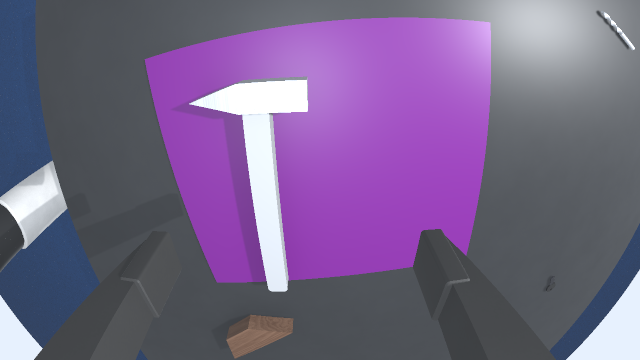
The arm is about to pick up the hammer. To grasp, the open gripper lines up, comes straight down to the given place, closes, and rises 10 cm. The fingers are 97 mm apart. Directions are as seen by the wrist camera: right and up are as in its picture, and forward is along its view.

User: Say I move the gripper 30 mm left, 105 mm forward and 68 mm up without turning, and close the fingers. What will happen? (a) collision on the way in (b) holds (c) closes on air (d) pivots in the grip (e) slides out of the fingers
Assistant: b

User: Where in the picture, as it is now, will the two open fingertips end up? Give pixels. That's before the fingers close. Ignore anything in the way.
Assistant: (205, 129) and (330, 125)

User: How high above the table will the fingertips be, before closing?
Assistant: 10 mm

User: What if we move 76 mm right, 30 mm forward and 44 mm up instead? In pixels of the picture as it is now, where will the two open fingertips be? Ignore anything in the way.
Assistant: (355, 149) and (519, 151)
